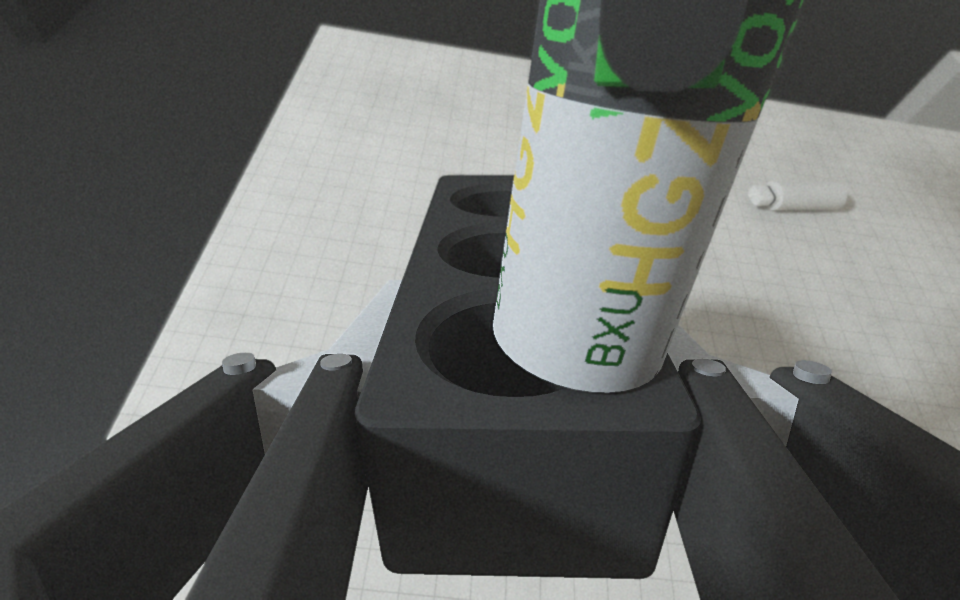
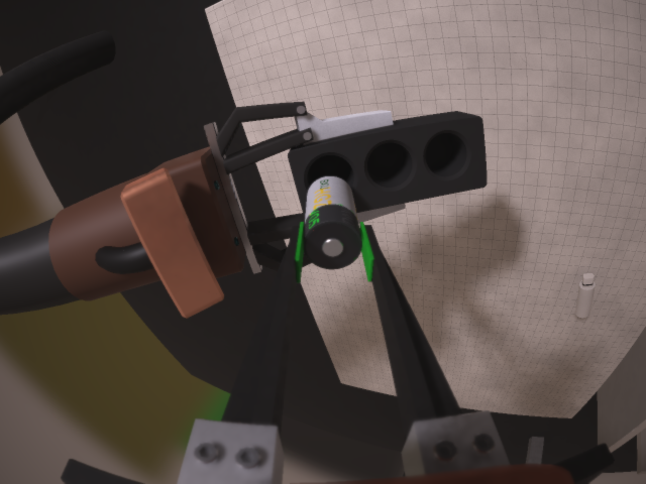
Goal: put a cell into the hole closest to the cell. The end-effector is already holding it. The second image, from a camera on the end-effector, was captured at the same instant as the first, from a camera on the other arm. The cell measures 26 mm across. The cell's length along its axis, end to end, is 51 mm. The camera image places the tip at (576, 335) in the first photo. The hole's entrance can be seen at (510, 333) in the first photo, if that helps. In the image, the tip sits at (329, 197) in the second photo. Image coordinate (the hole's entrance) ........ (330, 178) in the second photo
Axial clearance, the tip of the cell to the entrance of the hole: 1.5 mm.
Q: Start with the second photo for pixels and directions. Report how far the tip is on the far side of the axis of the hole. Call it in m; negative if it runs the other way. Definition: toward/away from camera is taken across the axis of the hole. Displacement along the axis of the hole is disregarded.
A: 0.0104
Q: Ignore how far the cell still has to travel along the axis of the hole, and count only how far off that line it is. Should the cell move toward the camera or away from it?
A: toward
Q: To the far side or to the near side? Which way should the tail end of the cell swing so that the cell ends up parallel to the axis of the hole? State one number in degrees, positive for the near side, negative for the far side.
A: 6
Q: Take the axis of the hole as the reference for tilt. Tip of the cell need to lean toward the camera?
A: No
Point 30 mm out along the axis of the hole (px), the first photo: (515, 141)
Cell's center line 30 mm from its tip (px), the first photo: (627, 136)
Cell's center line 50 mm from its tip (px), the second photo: (332, 246)
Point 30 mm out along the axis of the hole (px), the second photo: (332, 195)
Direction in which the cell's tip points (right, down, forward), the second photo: [-0.01, -0.55, 0.83]
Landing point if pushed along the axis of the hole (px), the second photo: (329, 196)
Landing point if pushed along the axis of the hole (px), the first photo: (575, 343)
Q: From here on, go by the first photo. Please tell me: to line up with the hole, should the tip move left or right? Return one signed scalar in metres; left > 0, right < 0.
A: 0.0104
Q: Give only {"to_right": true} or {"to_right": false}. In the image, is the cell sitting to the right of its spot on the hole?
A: {"to_right": true}
